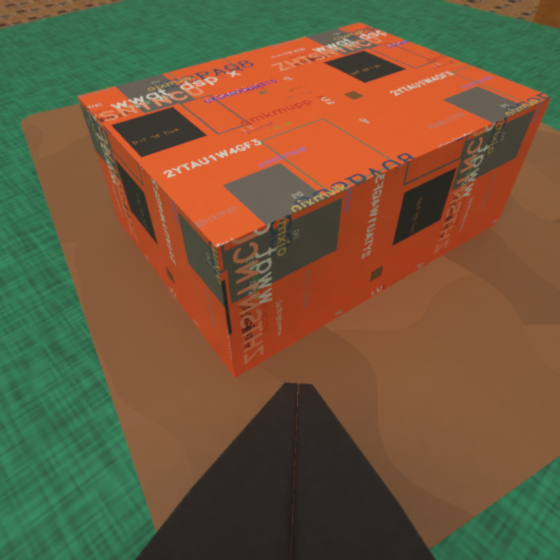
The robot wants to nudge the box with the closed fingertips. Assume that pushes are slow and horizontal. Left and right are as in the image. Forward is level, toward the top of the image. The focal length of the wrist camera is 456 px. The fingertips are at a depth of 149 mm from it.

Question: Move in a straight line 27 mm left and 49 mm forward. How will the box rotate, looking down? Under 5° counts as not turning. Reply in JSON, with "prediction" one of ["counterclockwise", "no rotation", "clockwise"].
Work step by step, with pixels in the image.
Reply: The push goes from (298, 391) to (228, 284).
In the image, it goes mostly up.
The center of mass is at (309, 166). Projected to the push's height, it's at (307, 196).
The push's line passes left of the center of mass.
Pushing up, left of the center of mass, turns it clockwise.
Answer: {"prediction": "clockwise"}

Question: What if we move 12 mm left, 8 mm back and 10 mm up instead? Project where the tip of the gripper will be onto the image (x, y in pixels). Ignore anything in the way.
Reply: (259, 396)

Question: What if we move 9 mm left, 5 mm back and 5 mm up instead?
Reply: (271, 399)

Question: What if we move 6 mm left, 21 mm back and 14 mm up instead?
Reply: (279, 433)
